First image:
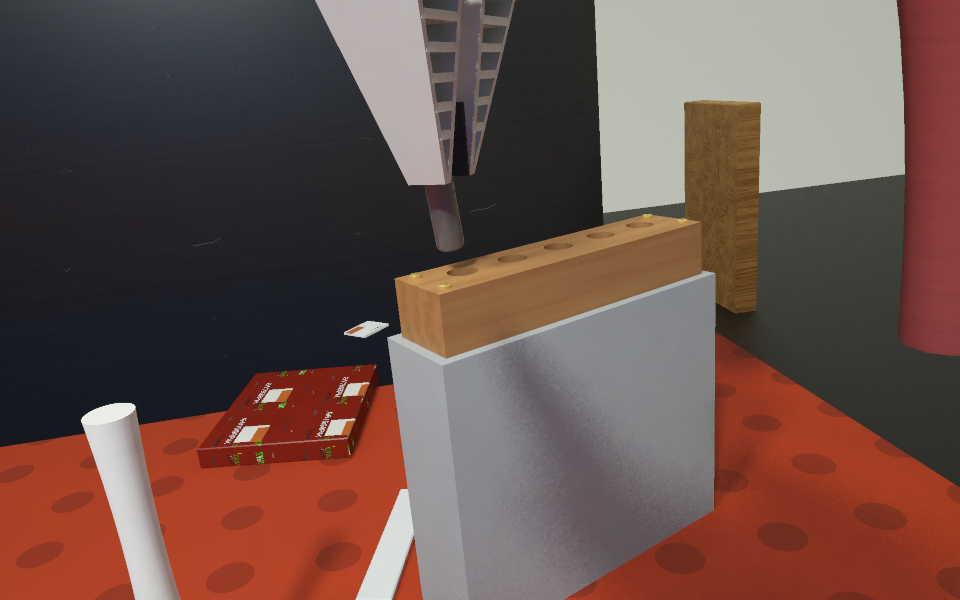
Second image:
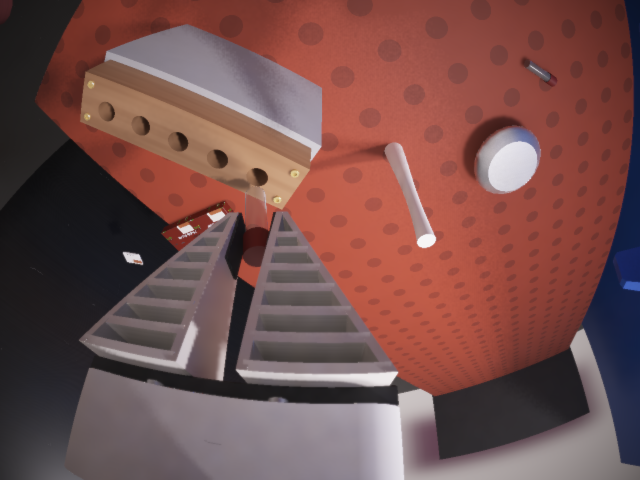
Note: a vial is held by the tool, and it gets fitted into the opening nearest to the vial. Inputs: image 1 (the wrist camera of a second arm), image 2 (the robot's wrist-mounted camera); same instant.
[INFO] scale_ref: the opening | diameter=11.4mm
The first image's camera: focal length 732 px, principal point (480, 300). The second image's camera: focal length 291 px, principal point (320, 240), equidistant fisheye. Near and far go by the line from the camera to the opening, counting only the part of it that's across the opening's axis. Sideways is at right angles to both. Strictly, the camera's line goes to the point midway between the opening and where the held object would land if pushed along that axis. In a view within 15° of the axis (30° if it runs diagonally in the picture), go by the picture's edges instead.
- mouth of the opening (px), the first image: (462, 271)
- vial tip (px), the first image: (450, 246)
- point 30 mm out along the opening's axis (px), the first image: (454, 188)
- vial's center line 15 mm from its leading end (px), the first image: (443, 207)
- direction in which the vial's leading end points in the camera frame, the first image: [0.16, 0.87, 0.47]
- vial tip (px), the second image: (255, 193)
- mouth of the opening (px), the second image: (257, 177)
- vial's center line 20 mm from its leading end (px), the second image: (256, 220)
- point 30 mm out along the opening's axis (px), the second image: (245, 216)
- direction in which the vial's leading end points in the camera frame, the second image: [-0.19, -0.70, 0.69]
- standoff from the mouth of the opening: 9.3 mm
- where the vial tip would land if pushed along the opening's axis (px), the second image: (258, 182)
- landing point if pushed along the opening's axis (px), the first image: (453, 271)
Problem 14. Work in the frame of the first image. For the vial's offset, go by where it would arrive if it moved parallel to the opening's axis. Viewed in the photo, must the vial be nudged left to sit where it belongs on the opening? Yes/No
No
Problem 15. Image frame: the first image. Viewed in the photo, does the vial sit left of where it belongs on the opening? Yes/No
Yes
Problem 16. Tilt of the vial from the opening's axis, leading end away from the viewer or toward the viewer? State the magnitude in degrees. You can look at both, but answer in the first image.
away, 11 deg
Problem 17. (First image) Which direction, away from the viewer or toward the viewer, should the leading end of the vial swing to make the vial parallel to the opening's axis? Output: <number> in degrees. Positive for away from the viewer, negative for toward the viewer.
-11
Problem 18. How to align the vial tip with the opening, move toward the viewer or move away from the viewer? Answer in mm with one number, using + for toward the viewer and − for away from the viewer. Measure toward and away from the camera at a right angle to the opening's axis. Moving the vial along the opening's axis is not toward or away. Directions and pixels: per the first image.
1.5
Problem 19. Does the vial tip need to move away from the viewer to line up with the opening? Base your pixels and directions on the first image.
no
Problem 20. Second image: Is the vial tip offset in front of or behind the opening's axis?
behind
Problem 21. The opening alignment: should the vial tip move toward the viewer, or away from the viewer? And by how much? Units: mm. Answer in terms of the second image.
toward, 3.2 mm
